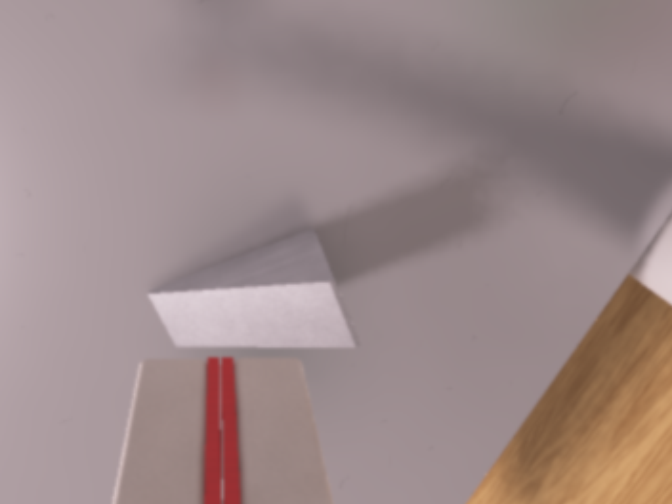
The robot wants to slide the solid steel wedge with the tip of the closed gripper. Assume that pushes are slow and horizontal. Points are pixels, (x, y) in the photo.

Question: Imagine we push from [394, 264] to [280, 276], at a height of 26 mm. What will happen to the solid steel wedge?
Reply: It slides, and turns counterclockwise by about 25° (seen from above).

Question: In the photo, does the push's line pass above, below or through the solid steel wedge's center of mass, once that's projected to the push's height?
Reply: Above it

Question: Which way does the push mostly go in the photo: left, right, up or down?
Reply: left
